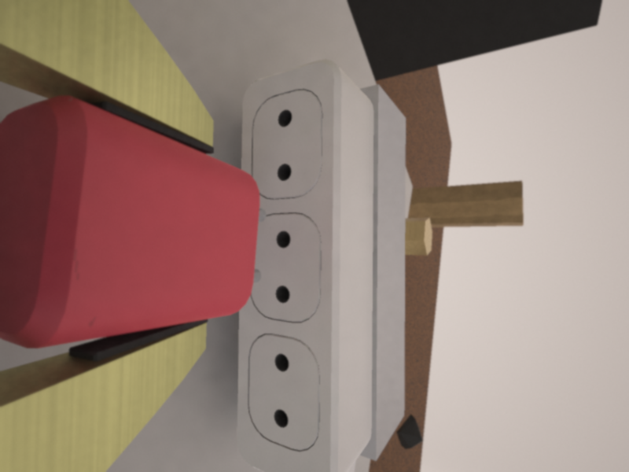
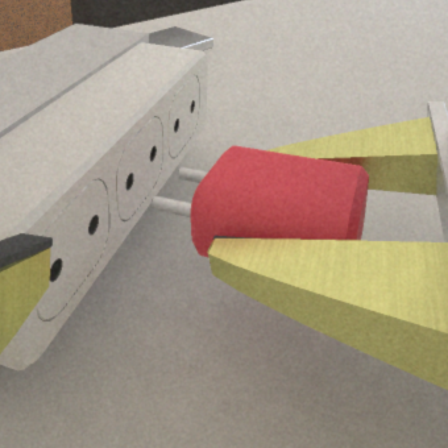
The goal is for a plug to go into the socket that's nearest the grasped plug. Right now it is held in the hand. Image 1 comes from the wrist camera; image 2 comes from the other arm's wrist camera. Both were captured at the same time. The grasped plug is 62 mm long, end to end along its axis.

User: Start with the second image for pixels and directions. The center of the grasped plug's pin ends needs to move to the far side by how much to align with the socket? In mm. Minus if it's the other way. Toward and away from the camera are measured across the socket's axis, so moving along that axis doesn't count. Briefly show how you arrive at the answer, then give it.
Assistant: The second image: tip at [167, 186], socket at [142, 167]
The first image: tip at [258, 245], socket at [283, 266]
Let g be the gap along the axis, d the offset away from the second image's camera, and s the offset downward in the second image
s ≈ 4.7 mm
In the second image it looks 9.6 mm out along the axis: 0.93 g + 0.37 d - 0.01 s = 9.6
In the first image it looks -7.4 mm across the axis (down is positive): 0.73 d - 0.69 s = -7.4
Solving: g = 12.6 mm, d = -5.7 mm
=> 5.7

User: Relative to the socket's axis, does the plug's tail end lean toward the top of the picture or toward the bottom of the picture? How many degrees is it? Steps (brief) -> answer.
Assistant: Tip at [167, 186]
50 mm back along its center line: [318, 217]
If it were straight, that would be at [319, 220]
The difference has a component of 2.5 px toward the top of the picture
At about 3.4 px/mm, that's 2.5 / 3.4 = 0.7 mm
Its tail end leans asin(0.7 / 50) = 1° that way, so its tip points toward the bottom of the picture
=> Up, 1°

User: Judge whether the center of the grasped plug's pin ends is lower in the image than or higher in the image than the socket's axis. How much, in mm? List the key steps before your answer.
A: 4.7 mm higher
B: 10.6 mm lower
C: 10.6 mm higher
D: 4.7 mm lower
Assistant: Tip at [167, 186], socket at [142, 167]
Gap along the axis ≈ 12.6 mm
Pushed straight in, it lands at [132, 179]
Its miss has a component of 13.9 px toward the bottom of the picture
Scale that way ≈ 2.95 px/mm
Offset = 13.9 / 2.95 = 4.7 mm
=> D

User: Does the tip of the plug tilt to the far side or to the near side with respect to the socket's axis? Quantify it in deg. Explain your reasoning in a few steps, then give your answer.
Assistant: If it were straight, the plug would be seen about 71° from end-on
It's seen about 66° from end-on
Its tail end leans 71 - 66 = 5° to the near side, so its tip points to the far side
=> Far side, 5°
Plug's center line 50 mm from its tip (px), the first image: [95, 225]
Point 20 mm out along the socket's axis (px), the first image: [243, 270]
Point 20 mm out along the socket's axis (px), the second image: [195, 178]
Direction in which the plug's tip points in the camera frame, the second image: [-0.93, -0.12, 0.36]
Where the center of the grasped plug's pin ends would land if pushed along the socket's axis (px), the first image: [282, 245]
